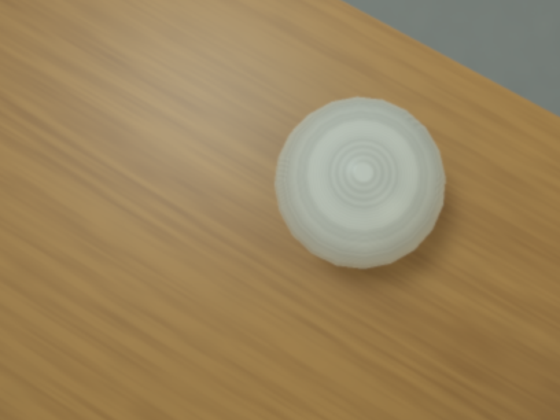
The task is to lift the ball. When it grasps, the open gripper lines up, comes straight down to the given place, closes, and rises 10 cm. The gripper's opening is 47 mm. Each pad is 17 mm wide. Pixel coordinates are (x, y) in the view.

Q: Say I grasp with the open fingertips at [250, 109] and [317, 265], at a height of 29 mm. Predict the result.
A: A finger hits the ball on the way in.
